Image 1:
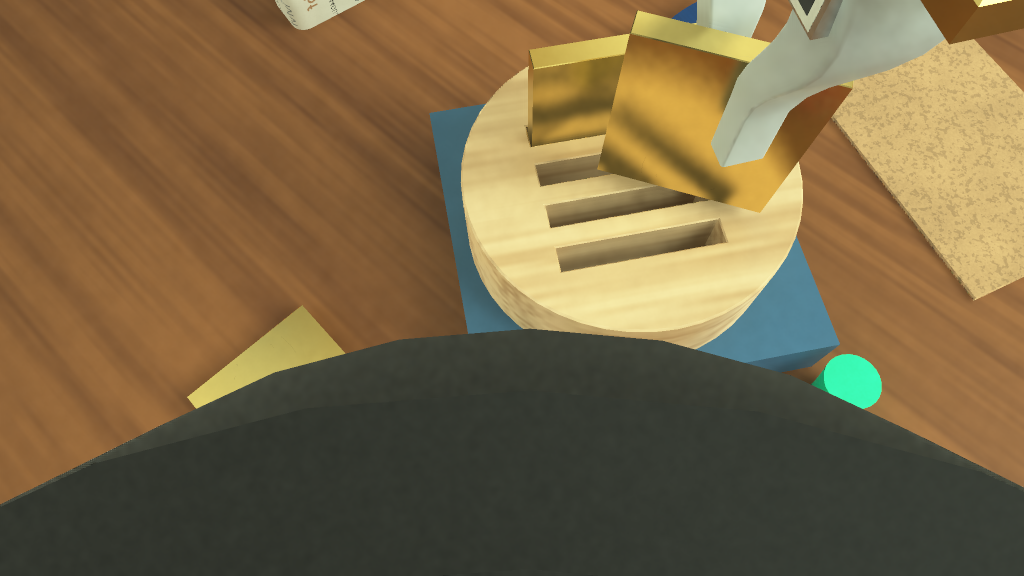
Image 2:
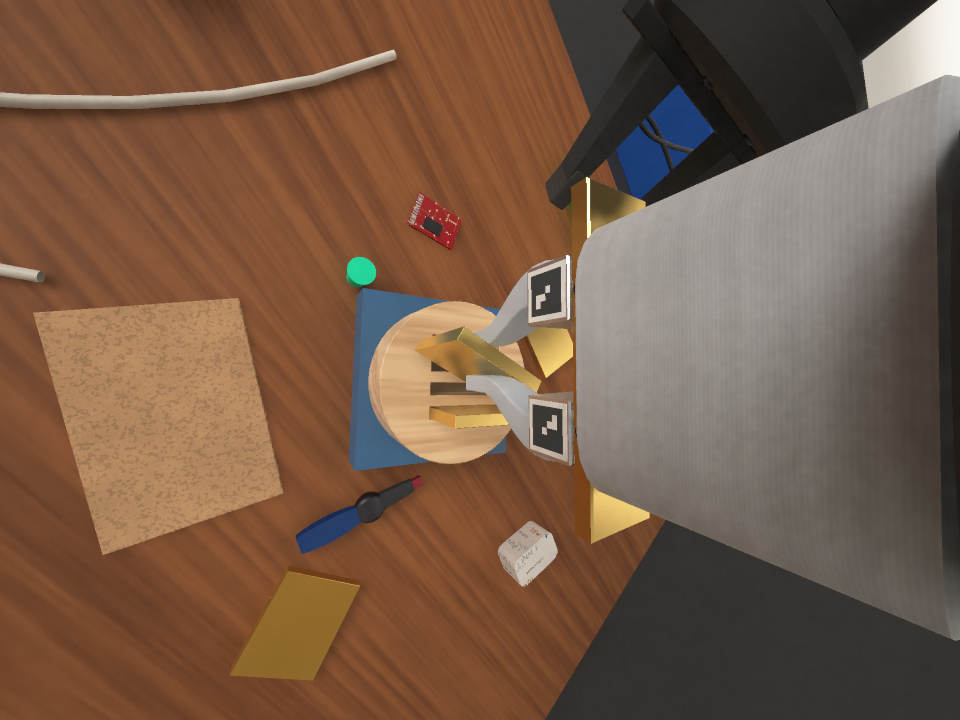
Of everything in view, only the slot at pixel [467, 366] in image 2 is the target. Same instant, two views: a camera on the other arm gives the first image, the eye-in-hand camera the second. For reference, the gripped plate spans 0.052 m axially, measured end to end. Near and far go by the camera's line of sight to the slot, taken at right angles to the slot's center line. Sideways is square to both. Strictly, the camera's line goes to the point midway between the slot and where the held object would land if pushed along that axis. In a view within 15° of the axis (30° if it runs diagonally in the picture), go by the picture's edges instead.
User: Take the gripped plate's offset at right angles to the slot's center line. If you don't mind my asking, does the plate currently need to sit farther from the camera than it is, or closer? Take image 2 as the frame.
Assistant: farther
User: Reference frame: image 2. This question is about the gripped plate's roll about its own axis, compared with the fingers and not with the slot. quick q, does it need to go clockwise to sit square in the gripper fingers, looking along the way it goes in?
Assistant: no
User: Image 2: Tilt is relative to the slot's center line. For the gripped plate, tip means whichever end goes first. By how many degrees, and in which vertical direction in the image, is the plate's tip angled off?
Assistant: 3° down
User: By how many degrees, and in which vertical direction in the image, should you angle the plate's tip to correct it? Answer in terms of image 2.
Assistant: 3° up
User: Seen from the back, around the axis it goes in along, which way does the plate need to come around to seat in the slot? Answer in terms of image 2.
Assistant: Counterclockwise
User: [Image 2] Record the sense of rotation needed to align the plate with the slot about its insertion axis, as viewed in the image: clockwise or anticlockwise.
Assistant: anticlockwise
